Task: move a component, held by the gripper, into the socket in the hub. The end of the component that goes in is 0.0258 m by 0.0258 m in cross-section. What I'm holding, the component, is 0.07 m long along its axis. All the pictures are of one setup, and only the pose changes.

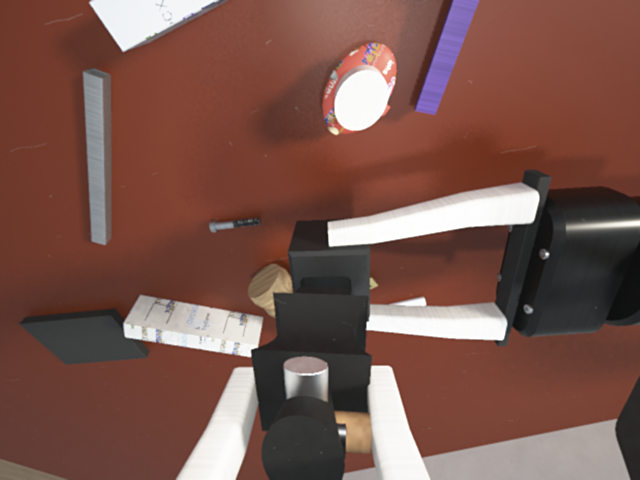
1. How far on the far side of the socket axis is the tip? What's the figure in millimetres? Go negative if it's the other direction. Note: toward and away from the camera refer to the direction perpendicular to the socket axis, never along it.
-5

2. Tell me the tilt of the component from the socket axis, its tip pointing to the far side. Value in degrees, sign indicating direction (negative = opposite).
2

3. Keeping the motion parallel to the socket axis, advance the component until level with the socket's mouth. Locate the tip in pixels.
(325,289)

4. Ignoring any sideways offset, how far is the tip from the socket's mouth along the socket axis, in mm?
16 mm

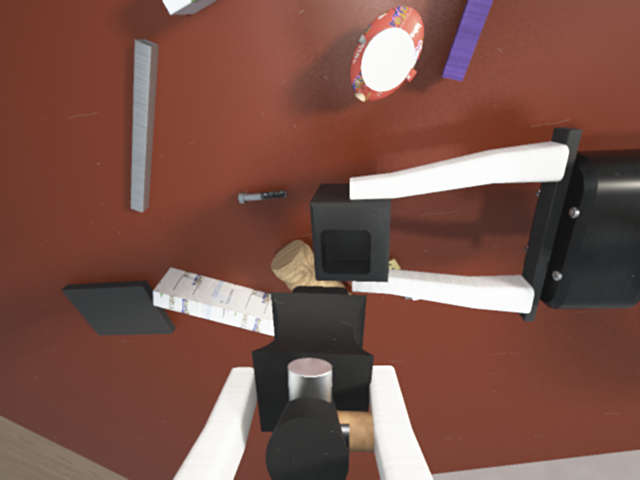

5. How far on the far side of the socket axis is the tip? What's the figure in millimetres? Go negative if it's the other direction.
17

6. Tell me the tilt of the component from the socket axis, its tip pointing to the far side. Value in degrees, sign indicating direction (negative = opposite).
-1

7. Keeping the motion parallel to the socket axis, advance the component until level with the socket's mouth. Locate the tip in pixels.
(328,277)

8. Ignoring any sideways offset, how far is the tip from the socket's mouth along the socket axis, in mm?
28 mm

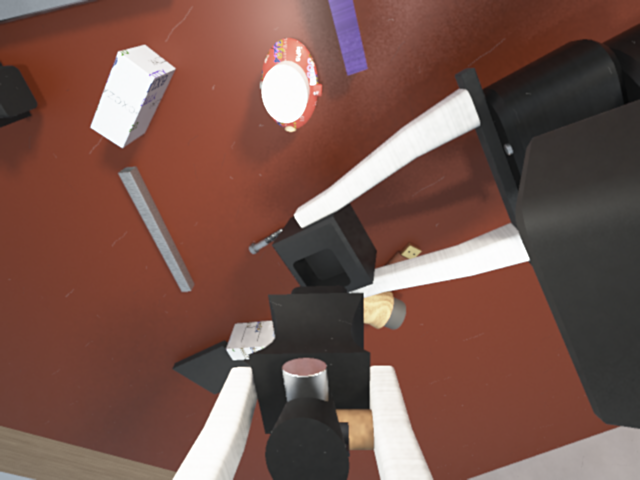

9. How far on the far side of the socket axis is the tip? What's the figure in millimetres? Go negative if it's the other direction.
-4

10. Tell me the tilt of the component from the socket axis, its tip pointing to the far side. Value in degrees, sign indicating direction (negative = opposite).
5

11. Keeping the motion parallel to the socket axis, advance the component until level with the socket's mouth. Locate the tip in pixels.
(332,270)

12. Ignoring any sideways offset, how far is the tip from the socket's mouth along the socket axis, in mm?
32 mm

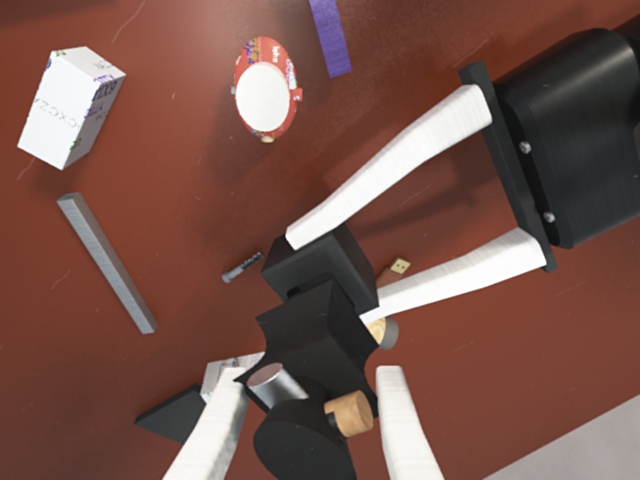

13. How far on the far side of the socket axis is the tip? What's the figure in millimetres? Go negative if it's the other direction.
0

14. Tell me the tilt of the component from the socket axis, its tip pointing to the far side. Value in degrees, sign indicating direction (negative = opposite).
0

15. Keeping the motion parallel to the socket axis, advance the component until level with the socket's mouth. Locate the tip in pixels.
(320,300)

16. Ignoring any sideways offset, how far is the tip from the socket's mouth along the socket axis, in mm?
5 mm

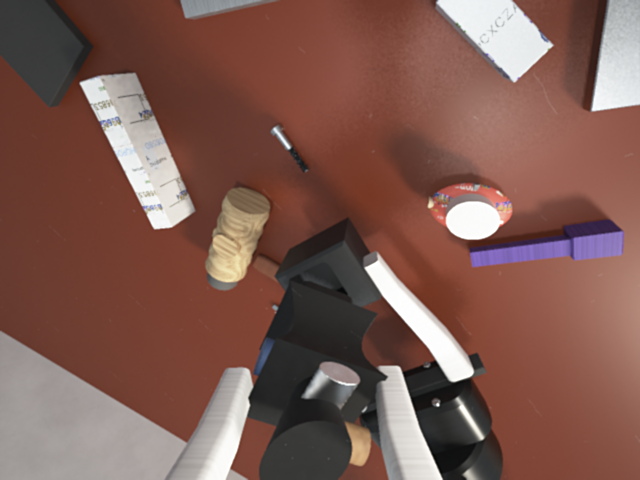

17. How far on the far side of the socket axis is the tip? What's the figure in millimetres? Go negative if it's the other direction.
-7

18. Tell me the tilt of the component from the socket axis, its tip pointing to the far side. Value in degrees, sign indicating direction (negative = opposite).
-2

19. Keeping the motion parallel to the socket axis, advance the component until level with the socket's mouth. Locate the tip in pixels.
(325,279)

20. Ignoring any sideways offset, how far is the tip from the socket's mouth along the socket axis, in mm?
27 mm

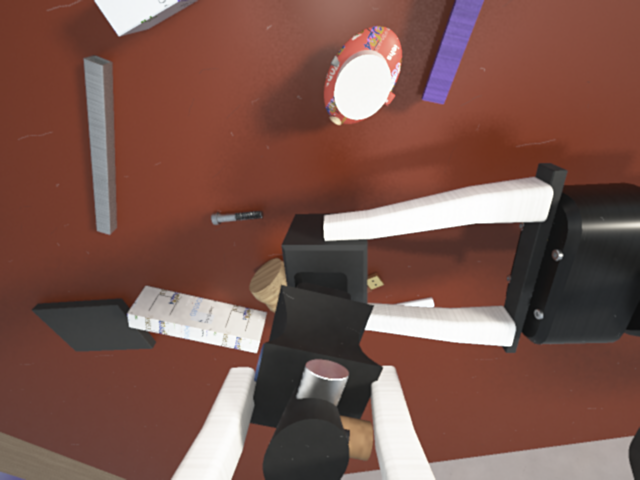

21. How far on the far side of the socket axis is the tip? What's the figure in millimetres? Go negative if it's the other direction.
0

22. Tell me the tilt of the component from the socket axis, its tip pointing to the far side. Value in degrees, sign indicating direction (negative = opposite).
2

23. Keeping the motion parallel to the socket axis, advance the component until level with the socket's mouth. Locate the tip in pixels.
(321,294)

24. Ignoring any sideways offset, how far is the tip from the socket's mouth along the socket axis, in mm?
10 mm

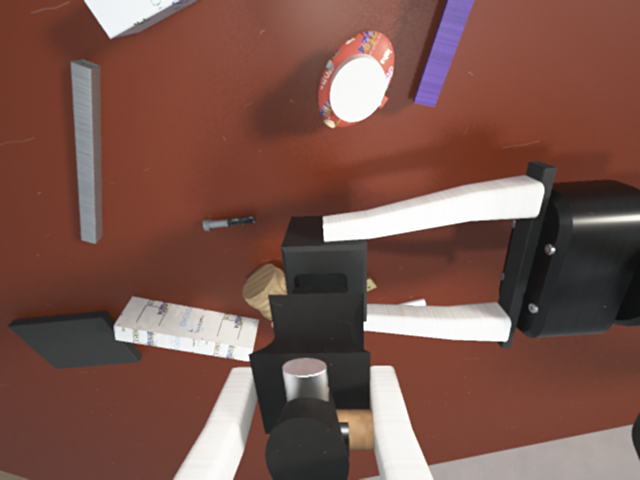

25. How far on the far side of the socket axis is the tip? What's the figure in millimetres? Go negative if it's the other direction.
0

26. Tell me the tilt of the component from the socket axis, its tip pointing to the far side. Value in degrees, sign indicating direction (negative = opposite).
0

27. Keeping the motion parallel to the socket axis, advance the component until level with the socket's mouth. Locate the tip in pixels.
(321,295)

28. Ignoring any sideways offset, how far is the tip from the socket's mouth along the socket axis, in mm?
10 mm

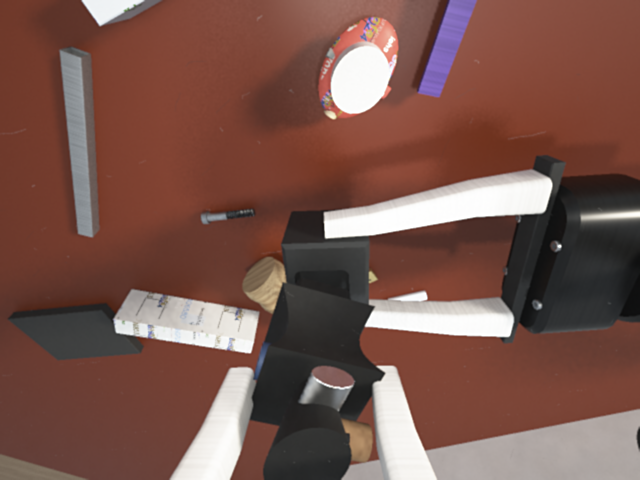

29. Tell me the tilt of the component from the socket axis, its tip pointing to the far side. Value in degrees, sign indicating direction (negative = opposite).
-1

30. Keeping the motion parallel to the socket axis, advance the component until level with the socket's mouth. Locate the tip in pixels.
(318,292)

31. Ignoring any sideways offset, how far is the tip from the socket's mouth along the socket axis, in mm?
8 mm
